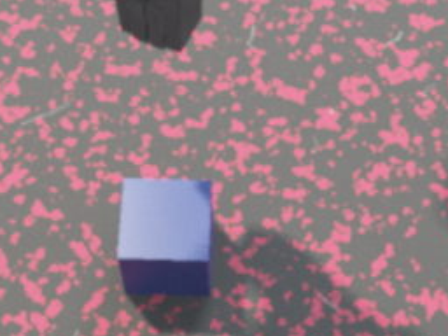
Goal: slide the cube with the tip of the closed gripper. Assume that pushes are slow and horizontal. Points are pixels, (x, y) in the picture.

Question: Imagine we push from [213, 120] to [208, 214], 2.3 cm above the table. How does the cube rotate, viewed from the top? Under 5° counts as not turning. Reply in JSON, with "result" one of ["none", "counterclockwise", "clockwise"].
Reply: {"result": "clockwise"}
